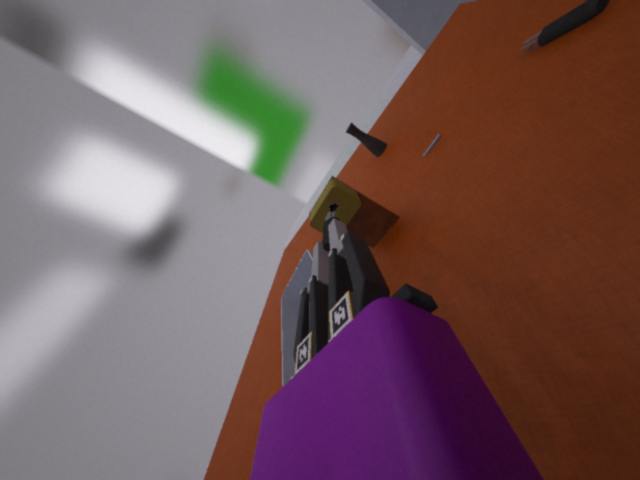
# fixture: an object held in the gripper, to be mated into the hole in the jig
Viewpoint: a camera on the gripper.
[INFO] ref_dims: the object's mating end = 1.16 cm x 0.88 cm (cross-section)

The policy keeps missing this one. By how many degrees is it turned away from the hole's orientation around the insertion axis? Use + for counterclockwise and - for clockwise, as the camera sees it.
-22.0°
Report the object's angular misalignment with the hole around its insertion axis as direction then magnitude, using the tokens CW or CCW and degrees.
CW 22.0
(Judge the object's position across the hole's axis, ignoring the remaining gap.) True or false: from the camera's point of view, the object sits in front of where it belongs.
True
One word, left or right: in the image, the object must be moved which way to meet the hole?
right
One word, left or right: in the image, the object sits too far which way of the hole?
left
